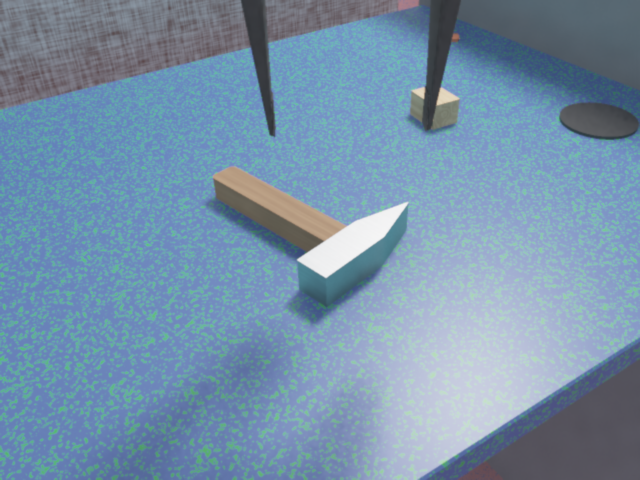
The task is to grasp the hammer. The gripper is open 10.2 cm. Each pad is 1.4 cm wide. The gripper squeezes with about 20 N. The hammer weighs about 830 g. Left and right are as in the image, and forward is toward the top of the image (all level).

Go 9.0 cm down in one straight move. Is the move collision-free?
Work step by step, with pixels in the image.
Path of the gripper's tip: (349, 129) to (349, 233)
Height above the table: 14.6 cm to 5.7 cm
Nothing is in the way.
Answer: Yes
